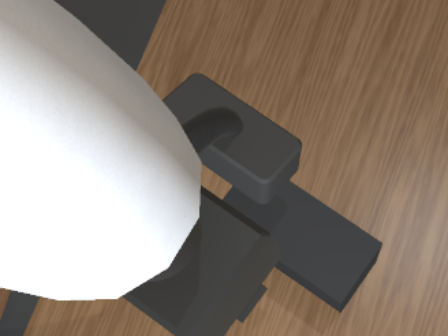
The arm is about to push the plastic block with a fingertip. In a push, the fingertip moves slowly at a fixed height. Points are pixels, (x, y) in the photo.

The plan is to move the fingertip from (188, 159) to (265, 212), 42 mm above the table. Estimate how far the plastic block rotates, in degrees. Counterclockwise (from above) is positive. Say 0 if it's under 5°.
0

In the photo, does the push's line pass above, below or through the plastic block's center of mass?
Through it

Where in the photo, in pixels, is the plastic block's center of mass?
(300, 239)

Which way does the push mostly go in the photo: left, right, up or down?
right
